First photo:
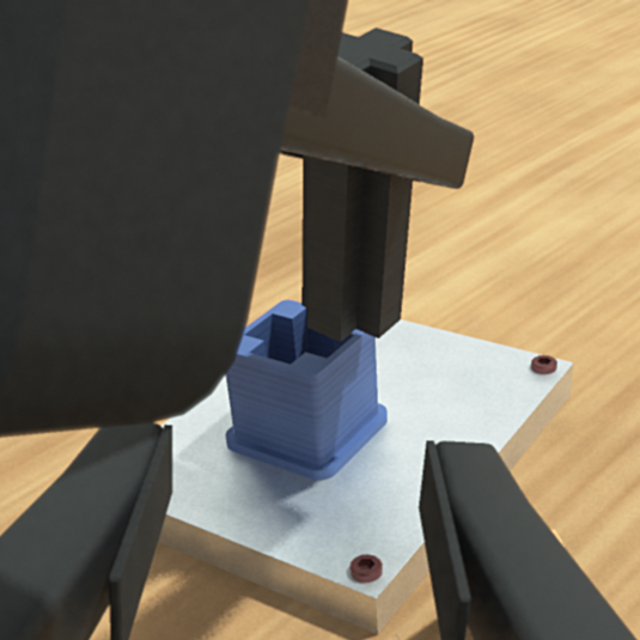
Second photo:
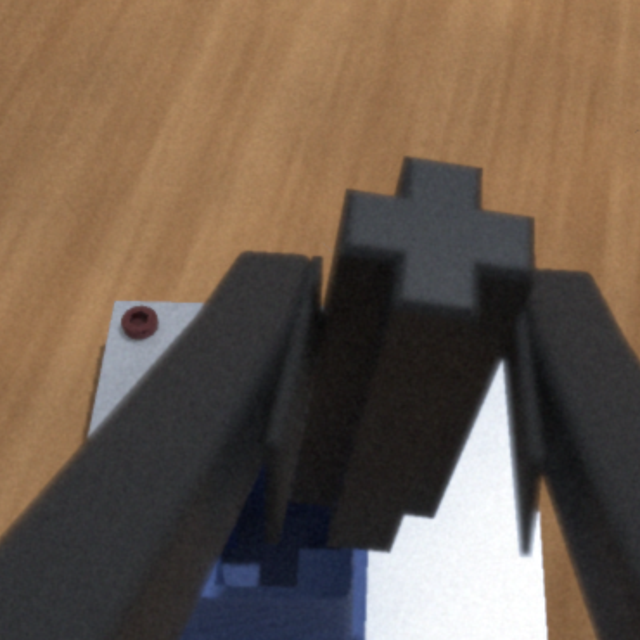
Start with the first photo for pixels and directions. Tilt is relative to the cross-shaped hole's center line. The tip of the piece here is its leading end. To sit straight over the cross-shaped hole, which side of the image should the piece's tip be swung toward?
Right
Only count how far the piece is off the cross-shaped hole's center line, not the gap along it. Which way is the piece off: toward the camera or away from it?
Toward the camera, 8.1 mm.
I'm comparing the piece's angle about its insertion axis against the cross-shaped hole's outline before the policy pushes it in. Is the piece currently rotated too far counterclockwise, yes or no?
No.
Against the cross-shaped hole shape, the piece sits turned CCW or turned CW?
CW
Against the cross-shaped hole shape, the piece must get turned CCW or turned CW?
CCW
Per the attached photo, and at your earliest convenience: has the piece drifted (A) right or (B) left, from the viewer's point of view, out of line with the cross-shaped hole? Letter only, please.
A
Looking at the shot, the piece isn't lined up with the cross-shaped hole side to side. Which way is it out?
Right
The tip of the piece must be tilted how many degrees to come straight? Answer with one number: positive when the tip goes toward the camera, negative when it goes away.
+7°
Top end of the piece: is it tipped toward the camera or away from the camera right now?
toward
